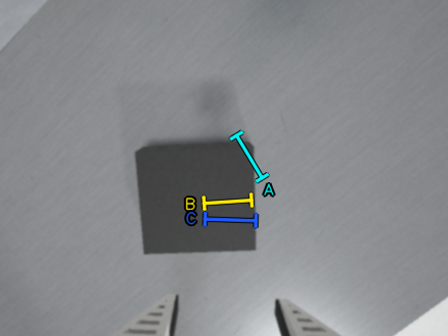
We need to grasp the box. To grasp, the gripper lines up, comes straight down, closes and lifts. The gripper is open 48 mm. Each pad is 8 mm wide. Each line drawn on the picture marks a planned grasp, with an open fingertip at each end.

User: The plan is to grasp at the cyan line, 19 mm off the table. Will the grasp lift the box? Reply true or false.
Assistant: false
